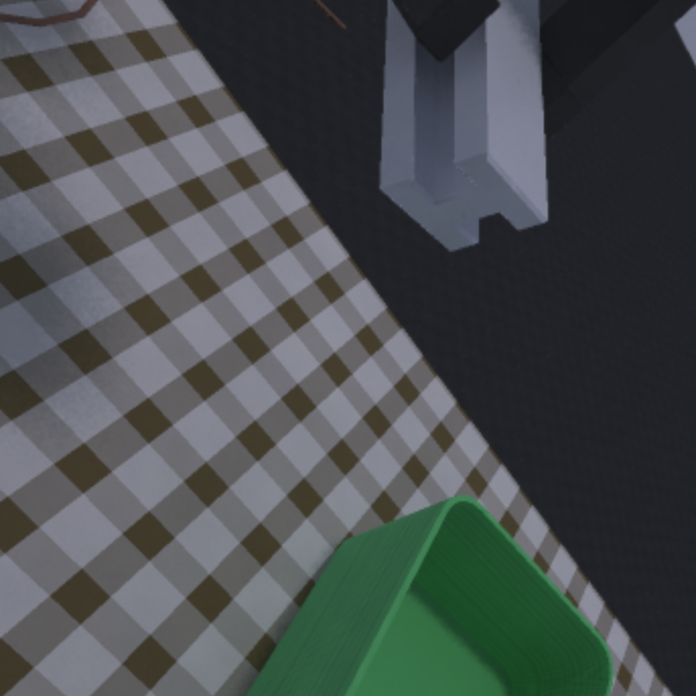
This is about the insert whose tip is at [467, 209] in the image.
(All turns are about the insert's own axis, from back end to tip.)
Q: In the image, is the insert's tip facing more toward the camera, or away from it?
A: Toward
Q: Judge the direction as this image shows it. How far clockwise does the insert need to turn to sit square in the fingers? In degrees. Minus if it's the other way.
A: -6.1
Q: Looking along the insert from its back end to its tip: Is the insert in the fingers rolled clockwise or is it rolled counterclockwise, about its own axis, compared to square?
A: Counterclockwise
